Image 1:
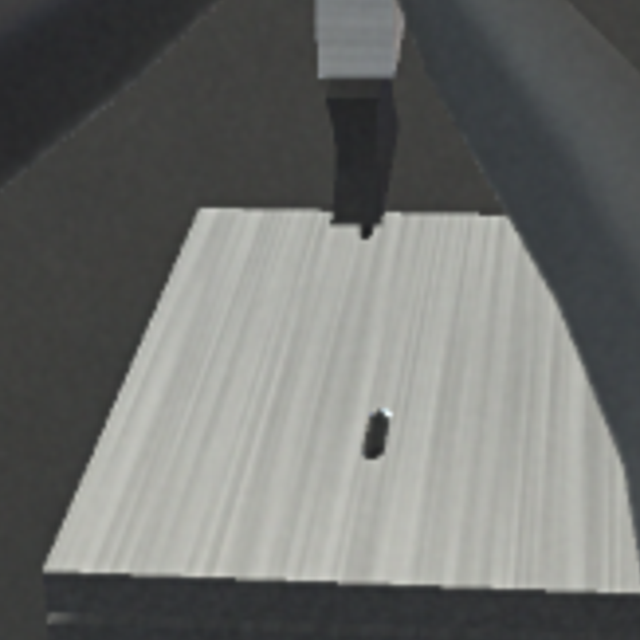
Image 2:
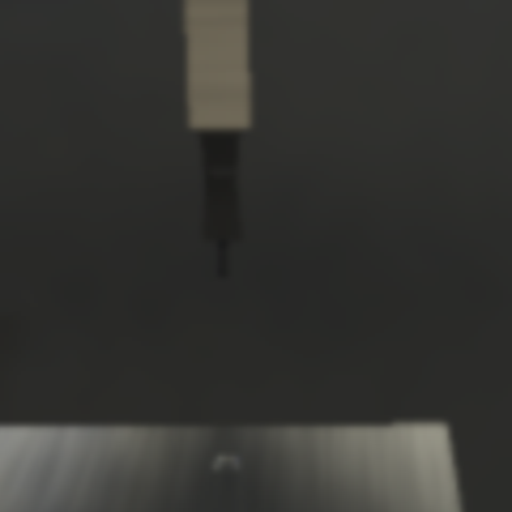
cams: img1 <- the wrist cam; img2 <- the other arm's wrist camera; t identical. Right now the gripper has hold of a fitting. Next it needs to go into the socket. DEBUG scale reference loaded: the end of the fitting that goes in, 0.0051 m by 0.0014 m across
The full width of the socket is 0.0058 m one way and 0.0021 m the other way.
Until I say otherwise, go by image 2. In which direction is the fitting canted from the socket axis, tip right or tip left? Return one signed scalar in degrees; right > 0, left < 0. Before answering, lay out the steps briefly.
Tip at (223, 272)
30 mm back along its center line: (216, 23)
If it were straight, that would be at (216, 23)
The difference has a component of 0.0 px left
At about 8.5 px/mm, that's 0.0 / 8.5 = 0.0 mm
Its upper end leans asin(0.0 / 30) = 0° that way
Answer: 0
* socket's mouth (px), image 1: (375, 433)
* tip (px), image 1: (368, 222)
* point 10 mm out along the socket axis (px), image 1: (372, 346)
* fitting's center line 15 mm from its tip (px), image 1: (363, 81)
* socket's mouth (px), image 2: (226, 463)
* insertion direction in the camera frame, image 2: [0.05, 0.98, 0.20]
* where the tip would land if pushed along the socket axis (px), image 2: (226, 463)
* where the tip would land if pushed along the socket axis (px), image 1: (375, 434)
